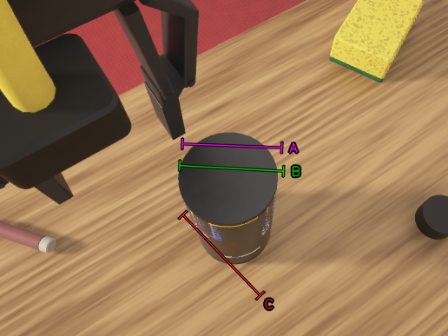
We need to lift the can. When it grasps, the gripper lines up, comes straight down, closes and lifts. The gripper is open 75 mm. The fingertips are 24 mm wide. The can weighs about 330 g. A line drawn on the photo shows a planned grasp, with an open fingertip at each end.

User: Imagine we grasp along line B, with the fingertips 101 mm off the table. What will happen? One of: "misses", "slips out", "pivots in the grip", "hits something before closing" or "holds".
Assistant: holds
